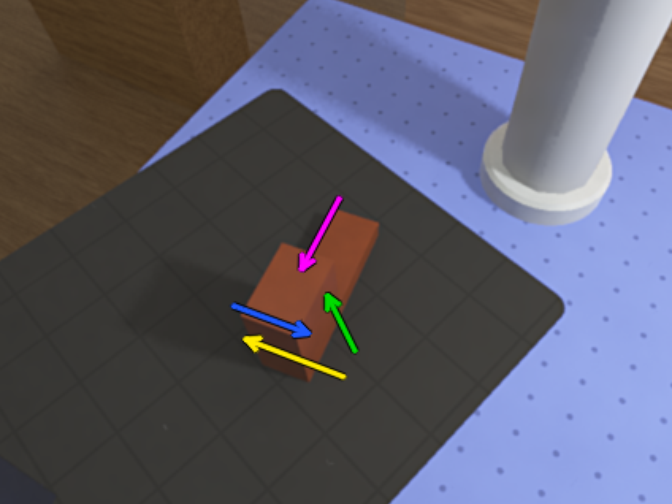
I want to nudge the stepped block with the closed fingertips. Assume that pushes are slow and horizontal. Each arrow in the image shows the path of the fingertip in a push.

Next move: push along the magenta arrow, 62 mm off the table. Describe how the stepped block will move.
It slides along with almost no turn.

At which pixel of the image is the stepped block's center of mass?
(306, 301)
